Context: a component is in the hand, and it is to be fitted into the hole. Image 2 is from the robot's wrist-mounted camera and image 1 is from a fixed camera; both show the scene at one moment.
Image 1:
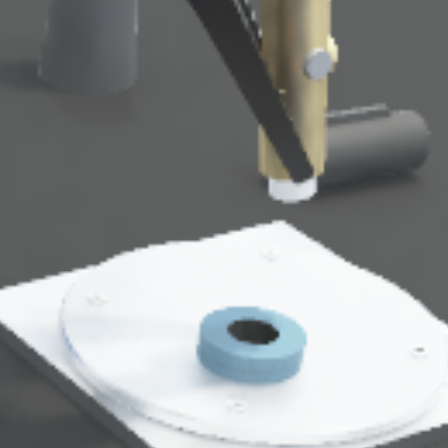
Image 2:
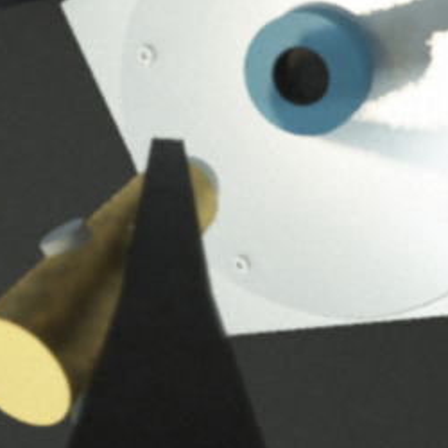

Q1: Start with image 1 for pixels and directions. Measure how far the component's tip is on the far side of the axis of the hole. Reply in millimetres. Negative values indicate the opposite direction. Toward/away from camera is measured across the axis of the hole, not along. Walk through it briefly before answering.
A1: Image 1: tip at x=291, y=191, hole at x=253, y=331
Image 2: tip at x=192, y=182, hole at x=300, y=76
Let g be the gap along the axis, d the offset away from image 1's camera, and s the offset to the right in image 1
s ≈ 3.1 mm
In image 1 it looks 31.4 mm out along the axis: 0.88 g + 0.47 d = 31.4
In image 2 it looks 4.9 mm across the axis (down is positive): 0.58 d - 0.81 s = 4.9
Solving: g = 28.9 mm, d = 12.8 mm
So: +12.8
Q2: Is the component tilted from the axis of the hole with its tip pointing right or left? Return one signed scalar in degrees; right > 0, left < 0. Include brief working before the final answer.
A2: Tip at x=291, y=191
30 mm back along its center line: x=294, y=59
If it were straight, that would be at x=314, y=60
The difference has a component of 19.9 px left
At about 4.79 px/mm, that's 19.9 / 4.79 = 4.2 mm
Its rear end leans asin(4.2 / 30) = 8° that way, so its tip points right
So: +8
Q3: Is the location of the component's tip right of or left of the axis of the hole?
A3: right
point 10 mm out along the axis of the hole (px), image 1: x=260, y=292
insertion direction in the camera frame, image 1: [-0.04, 0.80, 0.60]
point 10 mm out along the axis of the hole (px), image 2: x=277, y=91
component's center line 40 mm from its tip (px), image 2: x=53, y=330
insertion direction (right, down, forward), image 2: [0.54, -0.36, 0.76]
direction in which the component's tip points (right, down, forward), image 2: [0.42, -0.40, 0.82]
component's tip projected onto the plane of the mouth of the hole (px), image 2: x=266, y=127
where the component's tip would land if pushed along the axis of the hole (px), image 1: x=271, y=307
